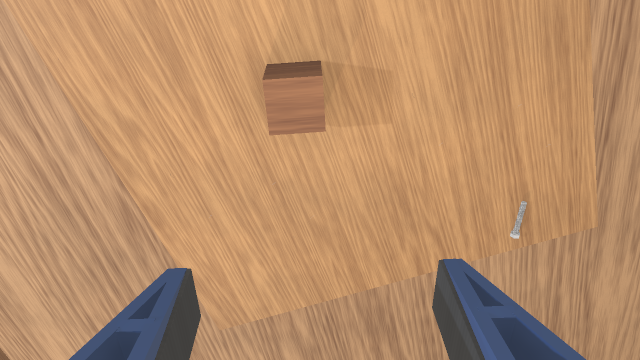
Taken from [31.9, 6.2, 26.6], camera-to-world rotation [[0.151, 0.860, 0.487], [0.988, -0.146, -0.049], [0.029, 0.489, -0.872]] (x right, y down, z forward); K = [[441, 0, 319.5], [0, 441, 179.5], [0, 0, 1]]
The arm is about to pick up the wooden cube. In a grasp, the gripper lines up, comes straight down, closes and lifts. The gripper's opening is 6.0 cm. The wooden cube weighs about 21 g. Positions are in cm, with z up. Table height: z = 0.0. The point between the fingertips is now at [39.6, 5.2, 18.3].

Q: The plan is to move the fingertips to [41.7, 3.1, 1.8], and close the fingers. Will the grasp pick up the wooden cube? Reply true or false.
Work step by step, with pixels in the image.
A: Open fingertips: [231, 127] and [331, 124]
Their height above the table: 1.8 cm
Way in: clear.
The fingers overlap it by 1.4 cm from their tips.
Width at the pads: 3.2 cm
Once gripped, the pads press on it head-on.
Weight: about 21 g
Center of mass: [295, 97], 1.5 cm horizontally from the middle of where it's gripped
The pads can hold that.
Answer: true
